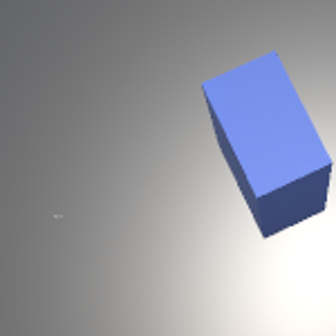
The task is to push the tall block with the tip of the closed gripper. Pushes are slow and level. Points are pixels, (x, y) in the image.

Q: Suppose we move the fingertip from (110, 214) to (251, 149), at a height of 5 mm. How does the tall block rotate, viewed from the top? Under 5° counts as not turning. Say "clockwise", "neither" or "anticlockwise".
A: clockwise
